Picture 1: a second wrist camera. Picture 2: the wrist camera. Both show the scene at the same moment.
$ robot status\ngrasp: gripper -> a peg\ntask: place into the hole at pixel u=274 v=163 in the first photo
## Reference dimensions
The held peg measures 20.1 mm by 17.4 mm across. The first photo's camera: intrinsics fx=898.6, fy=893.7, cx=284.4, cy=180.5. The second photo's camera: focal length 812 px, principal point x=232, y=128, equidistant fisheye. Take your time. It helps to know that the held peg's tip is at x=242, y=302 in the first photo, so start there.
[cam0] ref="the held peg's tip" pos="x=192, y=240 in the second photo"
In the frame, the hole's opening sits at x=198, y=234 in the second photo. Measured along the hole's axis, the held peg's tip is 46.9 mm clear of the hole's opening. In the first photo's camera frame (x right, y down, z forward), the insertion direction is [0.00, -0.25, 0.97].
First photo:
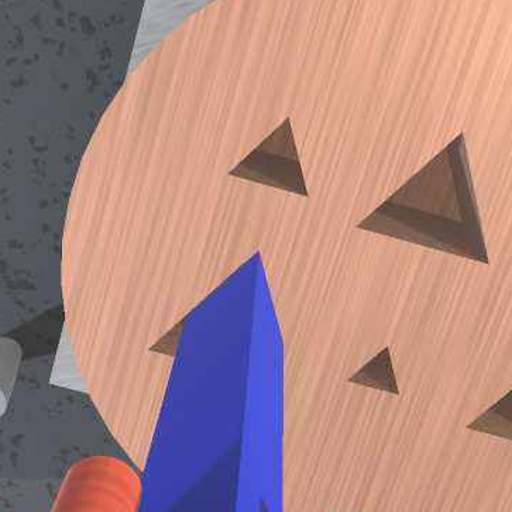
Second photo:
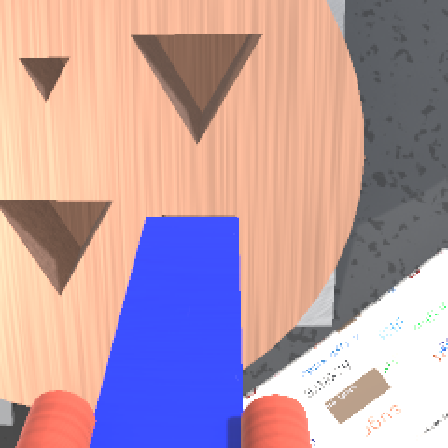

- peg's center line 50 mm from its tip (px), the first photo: x=227, y=433
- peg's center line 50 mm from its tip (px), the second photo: x=179, y=358
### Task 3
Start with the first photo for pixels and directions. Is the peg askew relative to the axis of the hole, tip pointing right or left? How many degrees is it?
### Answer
0 degrees
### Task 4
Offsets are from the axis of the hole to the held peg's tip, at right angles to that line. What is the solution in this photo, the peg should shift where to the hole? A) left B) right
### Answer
B
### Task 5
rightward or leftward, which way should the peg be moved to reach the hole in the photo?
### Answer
rightward
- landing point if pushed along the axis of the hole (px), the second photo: x=200, y=173
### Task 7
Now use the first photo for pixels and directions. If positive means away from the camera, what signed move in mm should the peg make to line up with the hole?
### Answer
-18 mm
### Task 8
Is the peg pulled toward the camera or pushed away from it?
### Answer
pushed
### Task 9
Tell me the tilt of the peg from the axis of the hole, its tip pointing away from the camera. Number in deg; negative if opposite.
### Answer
0
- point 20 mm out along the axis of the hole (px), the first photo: x=273, y=183
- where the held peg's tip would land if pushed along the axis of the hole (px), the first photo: x=251, y=230
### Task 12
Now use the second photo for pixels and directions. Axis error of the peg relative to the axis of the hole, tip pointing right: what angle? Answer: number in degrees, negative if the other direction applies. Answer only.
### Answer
0
